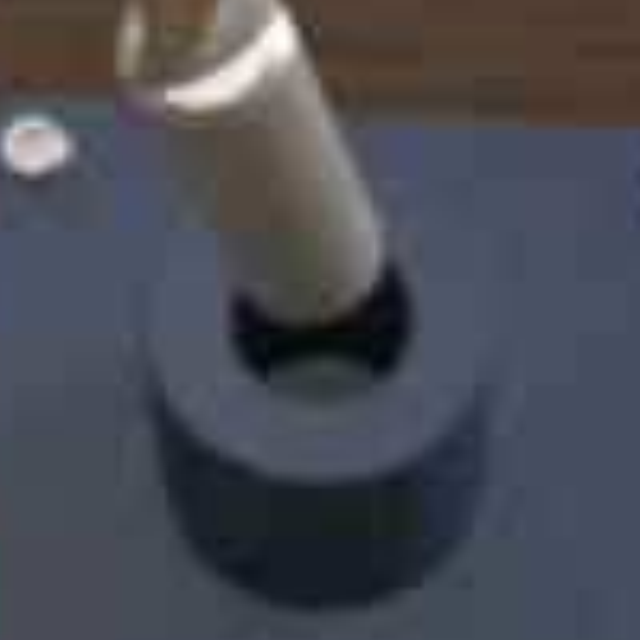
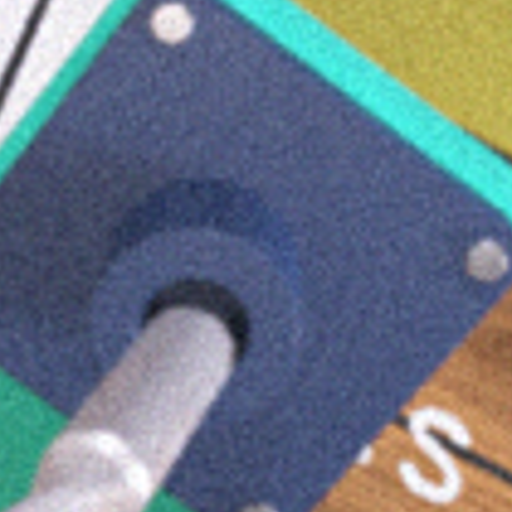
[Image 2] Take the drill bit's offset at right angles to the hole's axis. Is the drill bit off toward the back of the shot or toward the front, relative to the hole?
Toward the front
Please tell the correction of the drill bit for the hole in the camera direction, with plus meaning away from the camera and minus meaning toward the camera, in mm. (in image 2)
+0.9 mm
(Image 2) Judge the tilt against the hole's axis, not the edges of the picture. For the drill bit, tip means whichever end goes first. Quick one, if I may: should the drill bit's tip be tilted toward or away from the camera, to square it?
Away
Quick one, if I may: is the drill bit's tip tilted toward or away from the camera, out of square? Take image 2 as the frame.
Toward
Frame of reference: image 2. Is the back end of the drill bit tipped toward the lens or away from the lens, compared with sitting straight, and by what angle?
Away from the lens, 2°
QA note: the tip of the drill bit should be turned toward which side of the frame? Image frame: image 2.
Left
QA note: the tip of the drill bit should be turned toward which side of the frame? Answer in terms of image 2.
Left
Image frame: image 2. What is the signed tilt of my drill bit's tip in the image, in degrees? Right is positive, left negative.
9°
